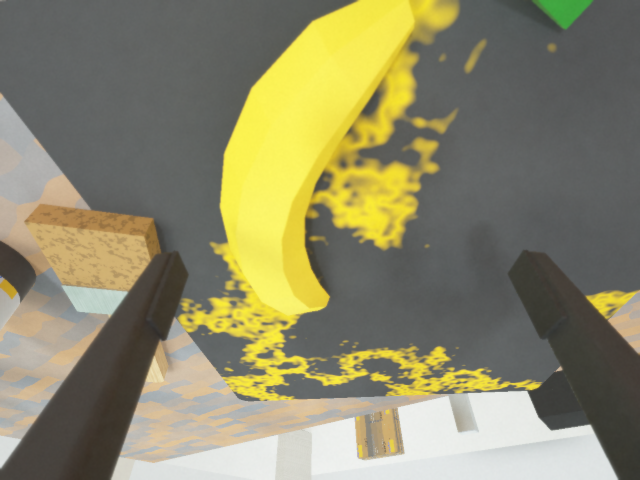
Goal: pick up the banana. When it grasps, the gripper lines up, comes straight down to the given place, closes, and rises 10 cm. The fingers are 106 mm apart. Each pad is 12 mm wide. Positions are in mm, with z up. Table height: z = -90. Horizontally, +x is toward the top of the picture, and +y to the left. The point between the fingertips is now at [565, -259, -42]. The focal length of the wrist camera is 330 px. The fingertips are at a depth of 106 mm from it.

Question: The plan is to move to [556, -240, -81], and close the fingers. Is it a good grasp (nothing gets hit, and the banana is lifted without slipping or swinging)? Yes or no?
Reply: Yes
